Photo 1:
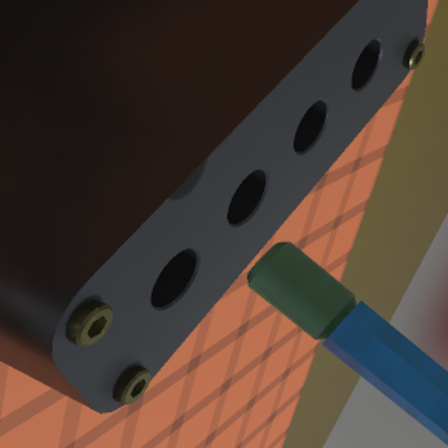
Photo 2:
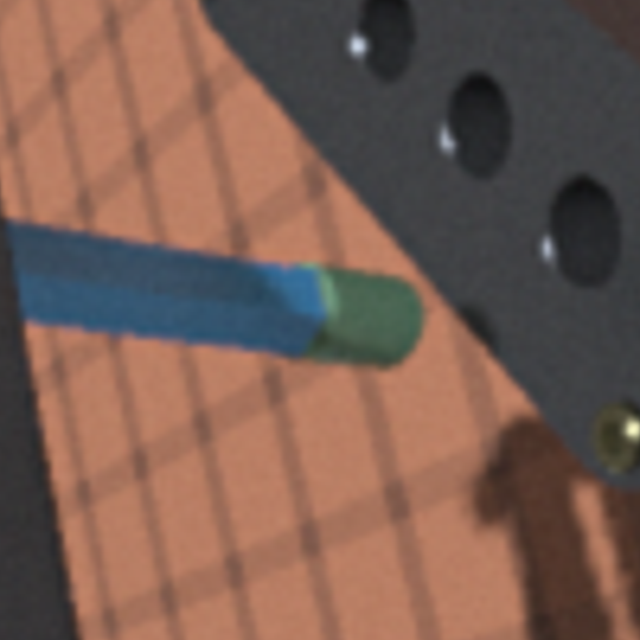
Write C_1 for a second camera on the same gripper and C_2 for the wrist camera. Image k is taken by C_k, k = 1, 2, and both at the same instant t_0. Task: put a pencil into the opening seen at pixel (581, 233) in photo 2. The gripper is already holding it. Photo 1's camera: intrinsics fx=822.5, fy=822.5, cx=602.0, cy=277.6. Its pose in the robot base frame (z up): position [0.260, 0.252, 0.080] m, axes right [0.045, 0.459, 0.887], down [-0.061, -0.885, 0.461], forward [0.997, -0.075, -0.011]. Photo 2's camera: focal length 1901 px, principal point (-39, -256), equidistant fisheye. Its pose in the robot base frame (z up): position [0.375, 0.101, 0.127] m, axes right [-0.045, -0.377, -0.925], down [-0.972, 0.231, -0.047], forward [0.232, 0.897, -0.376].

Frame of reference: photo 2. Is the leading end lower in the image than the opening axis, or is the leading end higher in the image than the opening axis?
Lower
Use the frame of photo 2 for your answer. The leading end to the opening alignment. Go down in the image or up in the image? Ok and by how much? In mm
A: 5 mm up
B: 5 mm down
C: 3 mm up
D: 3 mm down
A
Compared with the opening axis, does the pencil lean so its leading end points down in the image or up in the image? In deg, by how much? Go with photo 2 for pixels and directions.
Down, 10°
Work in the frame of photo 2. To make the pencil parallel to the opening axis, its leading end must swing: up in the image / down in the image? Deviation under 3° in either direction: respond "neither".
Up
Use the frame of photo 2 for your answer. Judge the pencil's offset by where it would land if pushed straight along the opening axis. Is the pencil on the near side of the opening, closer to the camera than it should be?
No
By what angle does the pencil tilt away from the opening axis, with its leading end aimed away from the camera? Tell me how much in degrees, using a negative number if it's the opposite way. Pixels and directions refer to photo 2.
16
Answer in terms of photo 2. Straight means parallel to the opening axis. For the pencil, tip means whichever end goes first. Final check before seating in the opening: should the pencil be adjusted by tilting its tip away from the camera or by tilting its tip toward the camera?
It should be adjusted by tilting its tip 16° toward the camera.
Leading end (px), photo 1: (263, 258)
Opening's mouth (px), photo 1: (176, 279)
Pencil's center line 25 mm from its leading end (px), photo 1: (415, 382)
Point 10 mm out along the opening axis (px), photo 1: (241, 313)
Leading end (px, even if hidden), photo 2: (395, 323)
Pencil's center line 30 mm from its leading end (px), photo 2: (116, 285)
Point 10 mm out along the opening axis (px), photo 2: (482, 245)
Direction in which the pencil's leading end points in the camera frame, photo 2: [0.79, 0.29, 0.55]
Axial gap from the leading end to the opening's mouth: 12 mm
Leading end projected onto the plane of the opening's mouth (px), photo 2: (511, 307)
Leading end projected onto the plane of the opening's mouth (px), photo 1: (181, 216)
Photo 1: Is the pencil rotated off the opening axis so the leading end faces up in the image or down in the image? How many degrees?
Up, 11°
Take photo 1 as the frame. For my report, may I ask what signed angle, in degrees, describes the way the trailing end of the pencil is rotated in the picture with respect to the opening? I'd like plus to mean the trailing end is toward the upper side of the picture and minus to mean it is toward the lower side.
-11°
